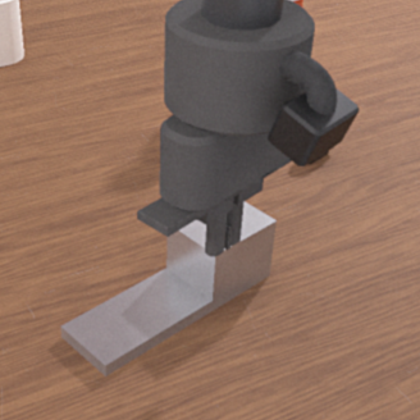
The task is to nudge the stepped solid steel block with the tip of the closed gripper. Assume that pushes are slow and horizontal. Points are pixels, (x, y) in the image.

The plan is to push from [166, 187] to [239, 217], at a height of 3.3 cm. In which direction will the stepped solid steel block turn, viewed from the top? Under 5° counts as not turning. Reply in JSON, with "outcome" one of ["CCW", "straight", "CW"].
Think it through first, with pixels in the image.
In the image, it goes mostly right.
The center of mass is at [201, 265]. Projected to the push's height, it's at [202, 248].
The push's line passes above the center of mass.
Pushing right, above the center of mass, turns it clockwise.
Answer: {"outcome": "CW"}
